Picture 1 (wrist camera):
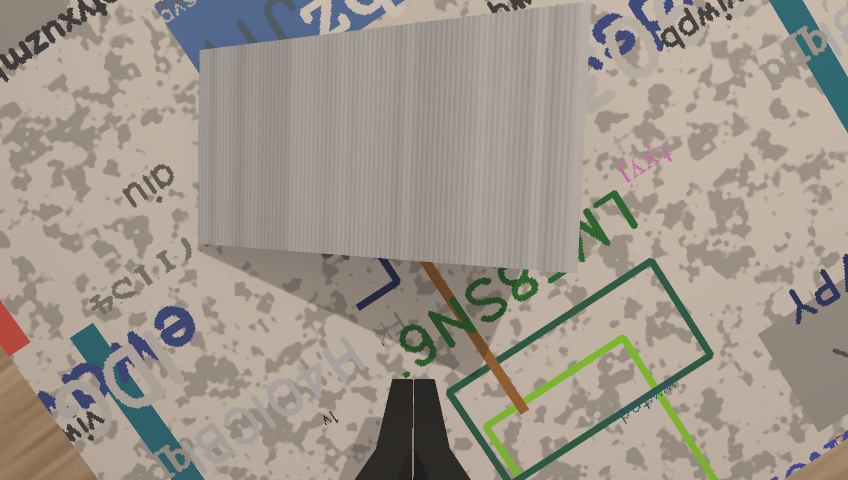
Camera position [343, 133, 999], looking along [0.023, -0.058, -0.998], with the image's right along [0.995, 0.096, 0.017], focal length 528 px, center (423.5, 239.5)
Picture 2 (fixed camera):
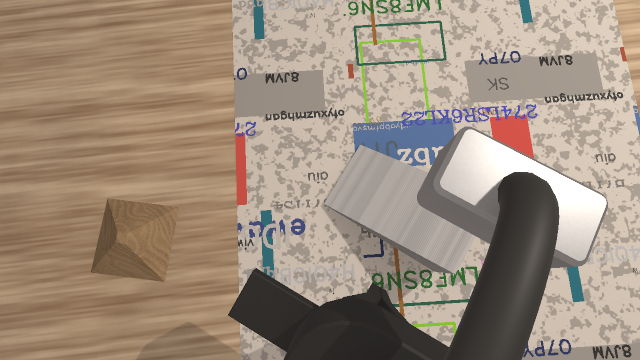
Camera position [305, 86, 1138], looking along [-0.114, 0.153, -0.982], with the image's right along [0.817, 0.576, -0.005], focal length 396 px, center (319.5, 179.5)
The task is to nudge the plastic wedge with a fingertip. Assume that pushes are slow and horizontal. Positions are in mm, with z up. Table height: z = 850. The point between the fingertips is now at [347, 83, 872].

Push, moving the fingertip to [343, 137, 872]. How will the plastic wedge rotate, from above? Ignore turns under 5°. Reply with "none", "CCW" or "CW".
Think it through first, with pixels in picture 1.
The push goes from [413, 410] to [415, 191].
In picture 1, it goes mostly up.
The center of mass is at [416, 150].
The push's line passes through the center of mass.
Pushing up, through the center of mass, slides it with almost no turn.
Answer: none

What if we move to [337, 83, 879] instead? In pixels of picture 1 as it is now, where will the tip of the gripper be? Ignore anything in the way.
[366, 418]

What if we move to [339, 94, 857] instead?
[386, 346]
